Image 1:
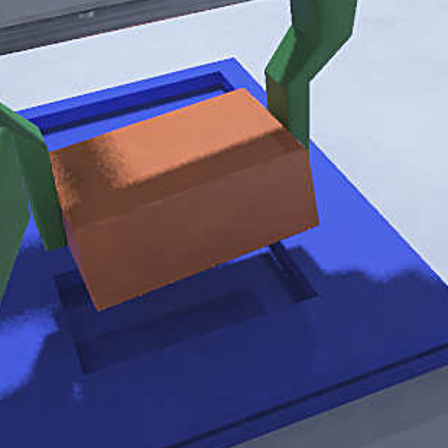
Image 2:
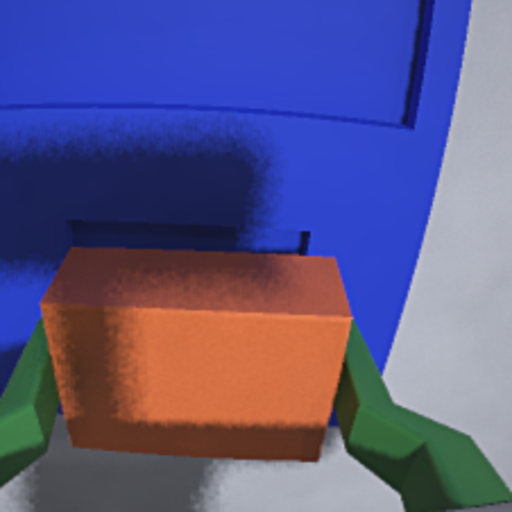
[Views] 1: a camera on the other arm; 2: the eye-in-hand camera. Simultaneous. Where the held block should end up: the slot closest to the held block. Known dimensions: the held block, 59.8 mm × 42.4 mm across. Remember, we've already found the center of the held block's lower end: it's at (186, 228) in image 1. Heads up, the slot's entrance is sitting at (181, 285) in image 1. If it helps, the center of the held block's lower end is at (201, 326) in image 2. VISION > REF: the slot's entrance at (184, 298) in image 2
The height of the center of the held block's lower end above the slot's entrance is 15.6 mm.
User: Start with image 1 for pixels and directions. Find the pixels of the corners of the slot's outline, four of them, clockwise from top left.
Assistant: (53, 276), (259, 213), (319, 295), (83, 375)
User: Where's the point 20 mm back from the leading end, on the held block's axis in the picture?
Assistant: (171, 165)
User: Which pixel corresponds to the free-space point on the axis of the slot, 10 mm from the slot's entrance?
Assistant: (175, 255)
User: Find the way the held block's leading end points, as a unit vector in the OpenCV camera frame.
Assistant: [0.14, 0.88, 0.46]
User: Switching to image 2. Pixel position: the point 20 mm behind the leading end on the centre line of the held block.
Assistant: (194, 381)
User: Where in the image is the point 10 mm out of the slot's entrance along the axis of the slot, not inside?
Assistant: (183, 320)
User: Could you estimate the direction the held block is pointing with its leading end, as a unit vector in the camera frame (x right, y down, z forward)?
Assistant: [0.08, -0.56, 0.82]
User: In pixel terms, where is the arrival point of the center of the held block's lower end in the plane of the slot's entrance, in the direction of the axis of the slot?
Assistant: (202, 291)
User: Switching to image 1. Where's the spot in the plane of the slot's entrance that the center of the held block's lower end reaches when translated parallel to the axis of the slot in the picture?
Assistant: (194, 275)
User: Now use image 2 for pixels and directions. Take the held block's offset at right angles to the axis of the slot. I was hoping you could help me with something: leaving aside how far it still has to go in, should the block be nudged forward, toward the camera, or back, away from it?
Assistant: back
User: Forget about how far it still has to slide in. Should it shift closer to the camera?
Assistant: No
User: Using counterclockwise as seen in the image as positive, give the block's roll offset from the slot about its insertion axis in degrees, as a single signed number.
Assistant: 2
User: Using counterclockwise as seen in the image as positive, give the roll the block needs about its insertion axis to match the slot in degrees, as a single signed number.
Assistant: -2
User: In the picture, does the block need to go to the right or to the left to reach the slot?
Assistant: It needs to go to the left.
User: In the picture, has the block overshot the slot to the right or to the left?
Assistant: It has overshot to the right.
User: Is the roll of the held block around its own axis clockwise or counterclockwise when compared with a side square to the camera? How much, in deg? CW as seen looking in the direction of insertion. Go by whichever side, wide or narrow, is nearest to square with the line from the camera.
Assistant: Counterclockwise, 5°
